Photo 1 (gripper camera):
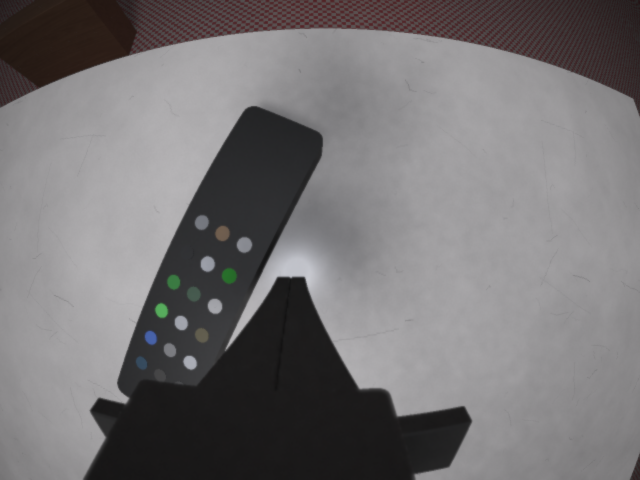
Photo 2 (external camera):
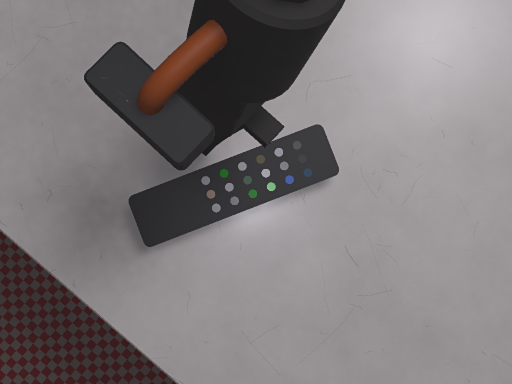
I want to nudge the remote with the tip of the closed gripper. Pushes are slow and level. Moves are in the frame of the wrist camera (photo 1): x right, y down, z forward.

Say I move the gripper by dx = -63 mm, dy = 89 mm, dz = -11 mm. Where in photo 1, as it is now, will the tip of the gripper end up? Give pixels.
(182, 436)

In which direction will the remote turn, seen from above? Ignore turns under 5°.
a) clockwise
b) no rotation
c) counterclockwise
b
